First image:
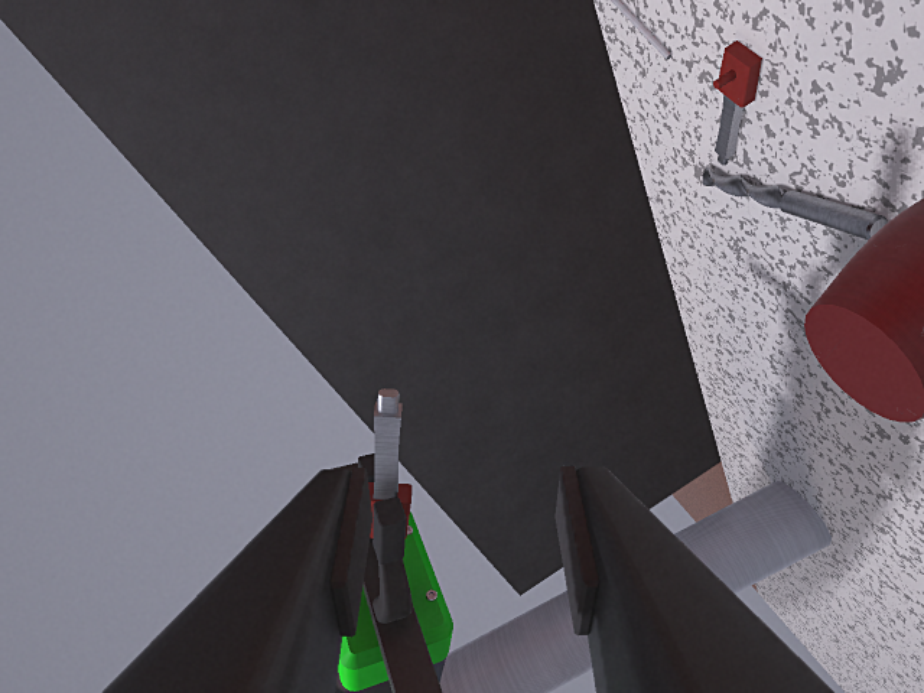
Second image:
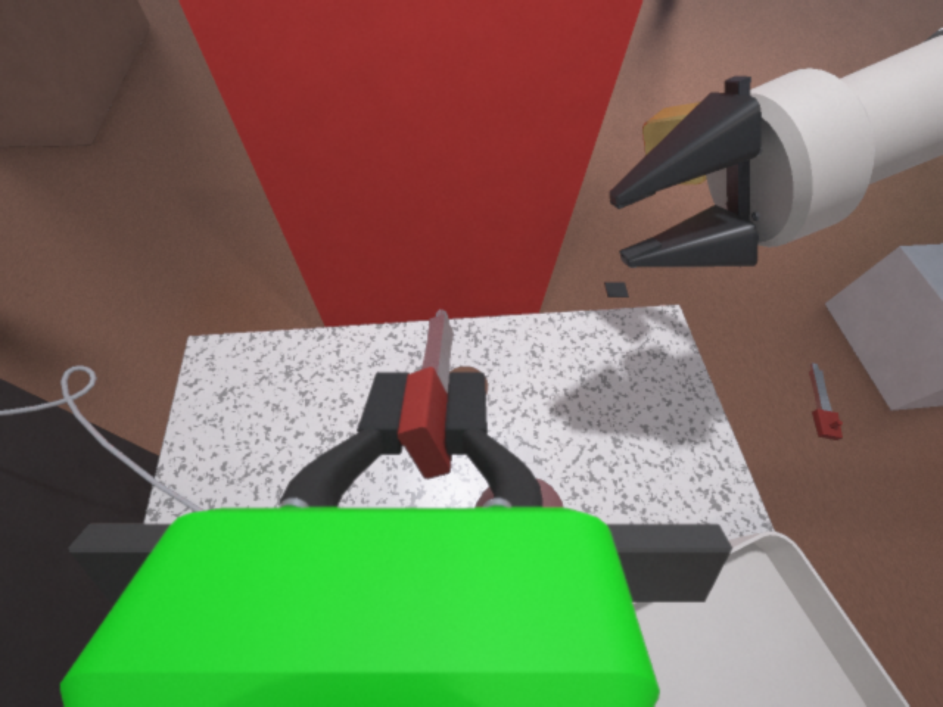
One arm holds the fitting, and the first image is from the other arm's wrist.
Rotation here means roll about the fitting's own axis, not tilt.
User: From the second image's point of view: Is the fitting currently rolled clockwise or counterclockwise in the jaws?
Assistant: counterclockwise

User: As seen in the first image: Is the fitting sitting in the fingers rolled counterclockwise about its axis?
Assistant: no

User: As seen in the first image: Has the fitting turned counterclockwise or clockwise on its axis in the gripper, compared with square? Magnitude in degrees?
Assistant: clockwise, 20.7 deg

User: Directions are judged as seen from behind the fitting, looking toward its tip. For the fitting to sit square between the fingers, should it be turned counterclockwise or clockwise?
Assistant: clockwise
